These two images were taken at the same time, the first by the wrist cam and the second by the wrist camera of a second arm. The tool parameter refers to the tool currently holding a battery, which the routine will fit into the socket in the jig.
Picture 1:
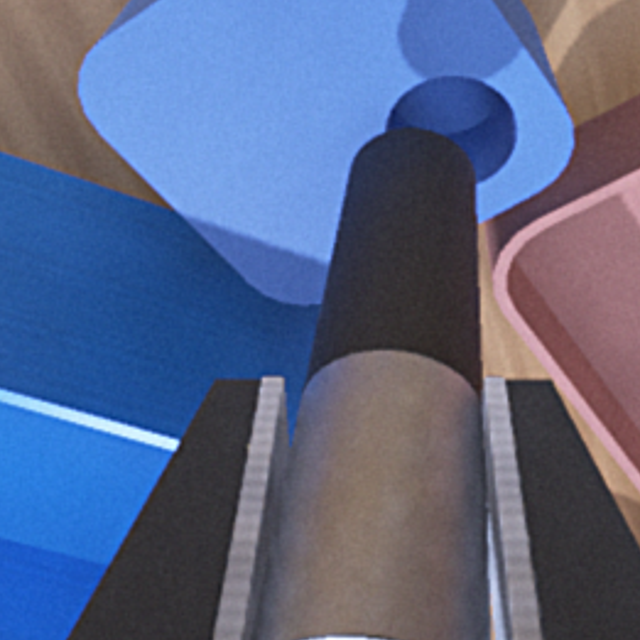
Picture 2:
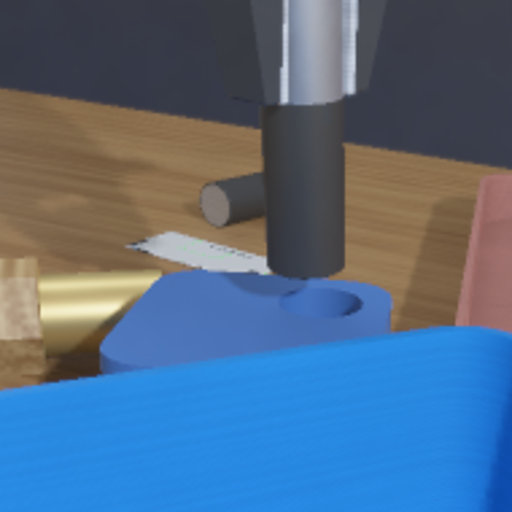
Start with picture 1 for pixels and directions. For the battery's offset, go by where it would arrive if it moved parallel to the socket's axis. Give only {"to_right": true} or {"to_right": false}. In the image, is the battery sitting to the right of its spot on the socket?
{"to_right": false}

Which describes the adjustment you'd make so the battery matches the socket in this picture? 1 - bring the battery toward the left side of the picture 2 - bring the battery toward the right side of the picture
2

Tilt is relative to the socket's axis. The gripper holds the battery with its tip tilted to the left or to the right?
The tip is tilted to the right.
